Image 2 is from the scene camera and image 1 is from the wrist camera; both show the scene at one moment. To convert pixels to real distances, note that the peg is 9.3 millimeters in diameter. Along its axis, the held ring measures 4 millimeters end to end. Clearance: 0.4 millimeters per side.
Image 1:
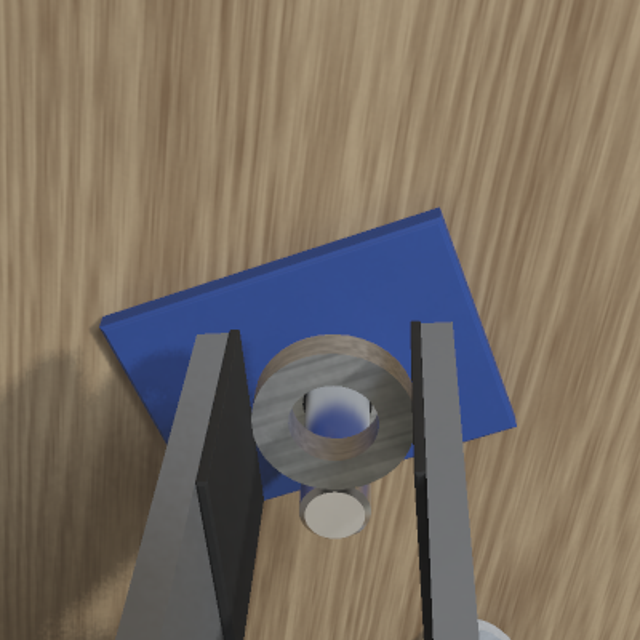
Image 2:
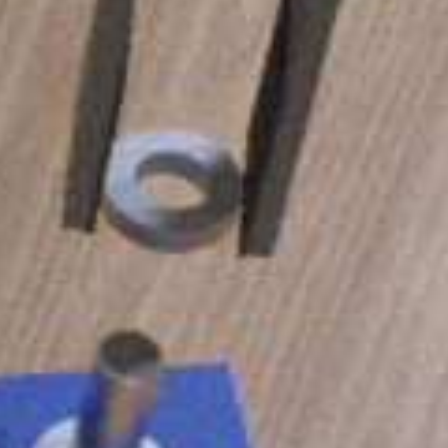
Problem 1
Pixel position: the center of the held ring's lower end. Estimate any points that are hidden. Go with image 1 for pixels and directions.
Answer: [335, 402]
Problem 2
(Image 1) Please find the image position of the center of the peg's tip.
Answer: [334, 515]
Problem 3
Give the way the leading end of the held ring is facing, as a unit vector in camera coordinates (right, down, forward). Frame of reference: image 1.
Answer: [-0.01, -0.54, 0.84]
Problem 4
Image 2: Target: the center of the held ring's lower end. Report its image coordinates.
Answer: [167, 202]
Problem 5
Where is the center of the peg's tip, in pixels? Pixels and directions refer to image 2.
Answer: [131, 353]
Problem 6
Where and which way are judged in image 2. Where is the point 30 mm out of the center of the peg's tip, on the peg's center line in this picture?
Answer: [173, 199]
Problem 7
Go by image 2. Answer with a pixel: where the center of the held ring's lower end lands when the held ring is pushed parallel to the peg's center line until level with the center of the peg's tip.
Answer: [159, 231]
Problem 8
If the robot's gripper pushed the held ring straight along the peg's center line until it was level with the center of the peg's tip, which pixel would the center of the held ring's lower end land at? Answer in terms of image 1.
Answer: [336, 374]
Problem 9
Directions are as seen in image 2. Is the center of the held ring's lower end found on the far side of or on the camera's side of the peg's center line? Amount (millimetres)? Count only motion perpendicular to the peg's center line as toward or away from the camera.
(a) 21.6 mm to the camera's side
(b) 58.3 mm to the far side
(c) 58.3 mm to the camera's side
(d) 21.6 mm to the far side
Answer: d
